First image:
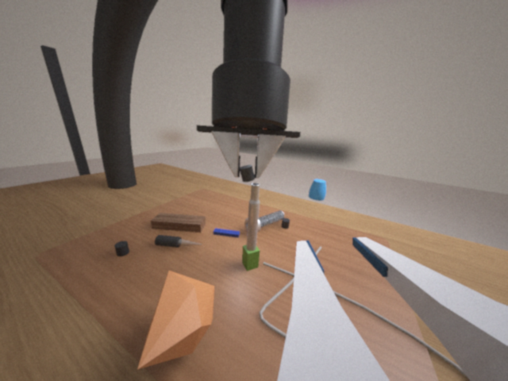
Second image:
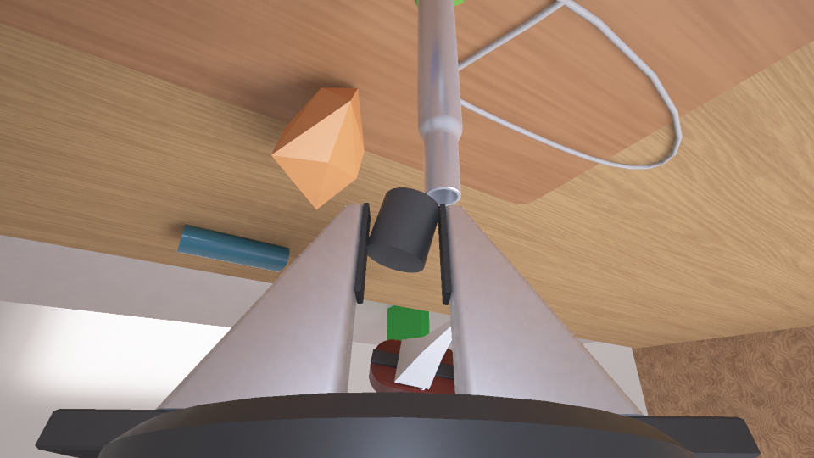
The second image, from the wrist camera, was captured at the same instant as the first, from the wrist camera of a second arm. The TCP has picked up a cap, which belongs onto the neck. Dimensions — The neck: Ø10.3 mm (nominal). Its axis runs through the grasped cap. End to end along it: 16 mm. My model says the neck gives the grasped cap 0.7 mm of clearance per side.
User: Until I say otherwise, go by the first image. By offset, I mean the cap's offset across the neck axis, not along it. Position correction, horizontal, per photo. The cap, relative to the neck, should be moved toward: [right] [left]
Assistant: Right
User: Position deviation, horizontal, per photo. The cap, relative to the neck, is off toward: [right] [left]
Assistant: Left
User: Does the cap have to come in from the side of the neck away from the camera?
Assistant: Yes
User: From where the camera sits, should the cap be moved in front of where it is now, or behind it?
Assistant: in front
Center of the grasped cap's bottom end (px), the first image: (248, 179)
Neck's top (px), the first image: (255, 184)
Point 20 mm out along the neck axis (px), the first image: (256, 167)
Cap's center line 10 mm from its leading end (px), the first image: (246, 171)
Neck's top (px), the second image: (442, 197)
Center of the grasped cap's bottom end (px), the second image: (412, 204)
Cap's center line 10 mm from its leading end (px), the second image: (401, 236)
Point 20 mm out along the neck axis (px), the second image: (444, 265)
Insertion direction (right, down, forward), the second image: [0.01, -0.90, 0.44]
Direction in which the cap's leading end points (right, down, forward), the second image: [0.29, -0.85, 0.43]
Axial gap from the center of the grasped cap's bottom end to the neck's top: 4 mm
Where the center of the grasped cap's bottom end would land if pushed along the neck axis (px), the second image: (412, 191)
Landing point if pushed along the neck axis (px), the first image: (248, 183)
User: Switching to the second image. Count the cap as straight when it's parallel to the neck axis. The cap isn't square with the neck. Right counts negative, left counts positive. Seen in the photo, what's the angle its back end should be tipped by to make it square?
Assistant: -16°
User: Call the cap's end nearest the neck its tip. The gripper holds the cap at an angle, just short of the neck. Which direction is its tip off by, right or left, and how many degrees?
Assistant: Right, 16 degrees
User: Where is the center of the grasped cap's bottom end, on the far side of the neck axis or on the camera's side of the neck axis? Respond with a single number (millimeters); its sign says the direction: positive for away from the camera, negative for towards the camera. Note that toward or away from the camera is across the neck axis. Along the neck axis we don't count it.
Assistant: -3
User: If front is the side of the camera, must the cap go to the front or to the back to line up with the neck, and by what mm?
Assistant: To the back, 3 mm.
